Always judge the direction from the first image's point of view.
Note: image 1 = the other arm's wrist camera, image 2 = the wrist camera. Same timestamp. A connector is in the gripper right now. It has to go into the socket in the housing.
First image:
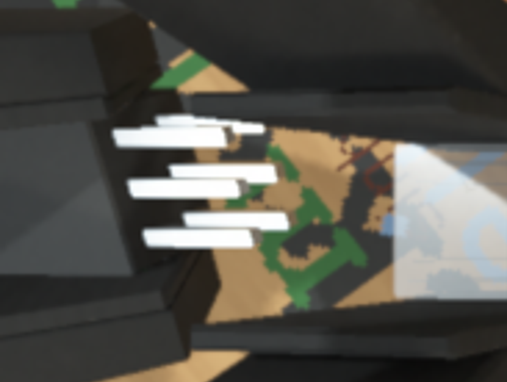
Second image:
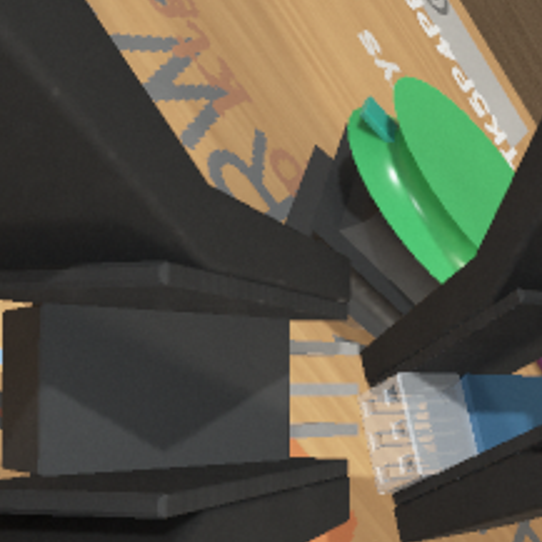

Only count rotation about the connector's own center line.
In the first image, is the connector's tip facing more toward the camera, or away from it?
toward

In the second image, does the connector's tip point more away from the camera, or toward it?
away
